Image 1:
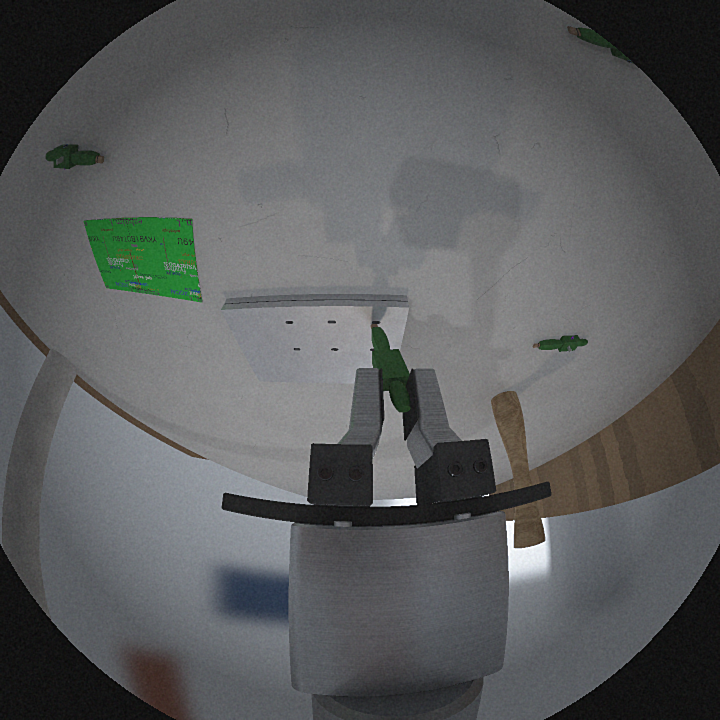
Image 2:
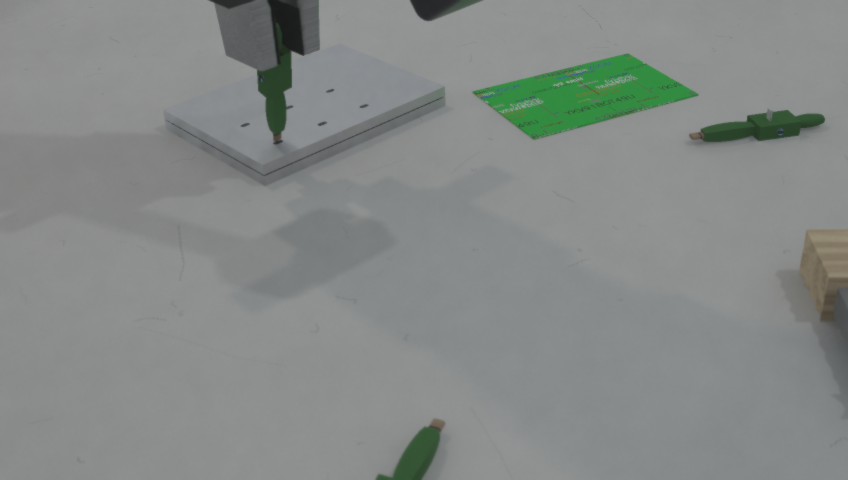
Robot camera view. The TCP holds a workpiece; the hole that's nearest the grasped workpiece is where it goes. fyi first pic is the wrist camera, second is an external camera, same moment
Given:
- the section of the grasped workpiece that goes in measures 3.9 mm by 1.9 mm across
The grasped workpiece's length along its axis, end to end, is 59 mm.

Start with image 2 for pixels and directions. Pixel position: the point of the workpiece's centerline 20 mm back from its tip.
(275, 103)
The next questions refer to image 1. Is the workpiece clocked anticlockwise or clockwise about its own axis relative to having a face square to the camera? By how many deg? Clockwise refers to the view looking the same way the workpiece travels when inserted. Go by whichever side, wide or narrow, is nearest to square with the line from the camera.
Can't tell exactly from this view: probably between 49.0° clockwise and 4.0° clockwise. A closer look or another angle would help.
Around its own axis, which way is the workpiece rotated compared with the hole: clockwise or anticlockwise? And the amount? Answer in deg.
Hard to tell from this view: probably between 25.0° clockwise and 9.0° anticlockwise. I'd look again from closer, or from another side.
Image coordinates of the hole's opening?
(376, 322)
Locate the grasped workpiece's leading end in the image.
(373, 325)
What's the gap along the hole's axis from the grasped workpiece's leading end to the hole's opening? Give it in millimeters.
0.6 mm
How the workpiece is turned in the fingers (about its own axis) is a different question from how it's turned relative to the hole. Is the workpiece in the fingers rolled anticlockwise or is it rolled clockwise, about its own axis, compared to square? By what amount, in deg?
Can't tell exactly from this view: probably between 28.0° clockwise and 6.0° anticlockwise. A closer look or another angle would help.
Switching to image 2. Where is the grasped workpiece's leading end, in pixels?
(277, 138)
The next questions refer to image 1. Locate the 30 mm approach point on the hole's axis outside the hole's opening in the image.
(378, 370)
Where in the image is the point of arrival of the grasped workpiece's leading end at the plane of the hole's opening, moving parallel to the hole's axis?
(373, 324)
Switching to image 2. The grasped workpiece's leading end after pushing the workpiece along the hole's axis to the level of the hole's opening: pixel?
(277, 140)
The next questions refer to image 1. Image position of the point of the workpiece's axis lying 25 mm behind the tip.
(384, 352)
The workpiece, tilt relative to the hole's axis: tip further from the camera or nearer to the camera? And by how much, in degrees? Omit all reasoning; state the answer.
16.9° further
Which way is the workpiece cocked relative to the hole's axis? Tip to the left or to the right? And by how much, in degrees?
9.2° left
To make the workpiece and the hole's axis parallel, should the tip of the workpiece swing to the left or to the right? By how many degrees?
9.2° right
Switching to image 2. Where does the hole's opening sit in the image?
(278, 142)
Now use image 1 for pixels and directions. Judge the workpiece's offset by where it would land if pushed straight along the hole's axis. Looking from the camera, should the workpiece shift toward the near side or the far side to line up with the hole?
Near side
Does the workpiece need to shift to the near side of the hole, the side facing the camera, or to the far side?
near
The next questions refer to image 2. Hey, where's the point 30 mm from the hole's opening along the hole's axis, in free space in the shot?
(269, 73)
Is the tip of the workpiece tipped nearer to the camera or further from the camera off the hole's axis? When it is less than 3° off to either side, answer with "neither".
further
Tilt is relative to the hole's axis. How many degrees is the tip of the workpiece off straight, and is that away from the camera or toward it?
18.9°, away from the camera
